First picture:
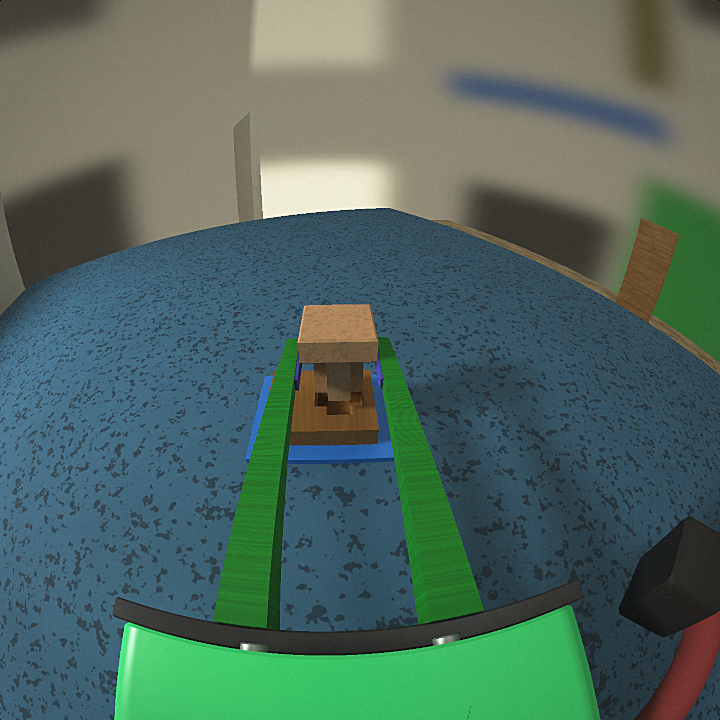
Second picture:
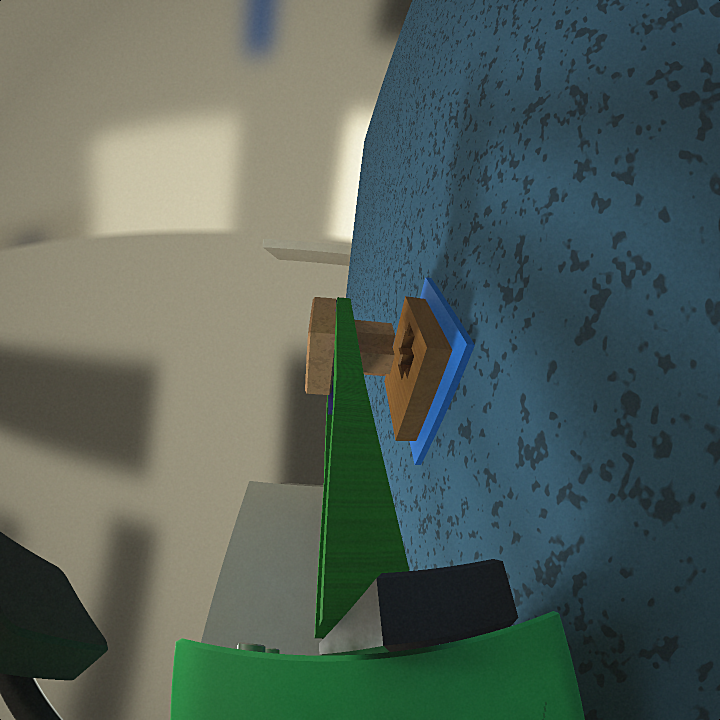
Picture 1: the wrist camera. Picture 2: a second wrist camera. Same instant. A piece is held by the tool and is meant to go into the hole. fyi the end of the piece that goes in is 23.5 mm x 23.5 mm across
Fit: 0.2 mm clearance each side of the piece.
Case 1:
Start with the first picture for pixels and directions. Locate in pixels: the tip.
[338, 385]
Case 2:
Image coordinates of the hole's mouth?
[339, 397]
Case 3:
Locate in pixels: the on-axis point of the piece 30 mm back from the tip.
[337, 335]
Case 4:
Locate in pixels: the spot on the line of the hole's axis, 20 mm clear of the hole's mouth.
[338, 367]
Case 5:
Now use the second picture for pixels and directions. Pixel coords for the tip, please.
[388, 350]
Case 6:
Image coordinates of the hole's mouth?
[405, 351]
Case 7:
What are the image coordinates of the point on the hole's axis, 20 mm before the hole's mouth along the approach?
[364, 347]
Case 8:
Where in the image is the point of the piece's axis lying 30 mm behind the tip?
[325, 344]
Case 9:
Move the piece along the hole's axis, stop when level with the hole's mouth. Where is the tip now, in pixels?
[405, 351]
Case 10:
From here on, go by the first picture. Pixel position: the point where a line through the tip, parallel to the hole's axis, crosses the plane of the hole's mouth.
[339, 397]
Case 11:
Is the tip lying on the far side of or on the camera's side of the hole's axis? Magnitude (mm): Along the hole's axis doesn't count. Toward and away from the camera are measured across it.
far side, 0.1 mm
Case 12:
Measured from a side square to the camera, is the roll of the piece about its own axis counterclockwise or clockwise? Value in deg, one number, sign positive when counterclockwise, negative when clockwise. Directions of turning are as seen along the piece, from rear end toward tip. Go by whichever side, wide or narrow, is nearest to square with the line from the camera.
0.0
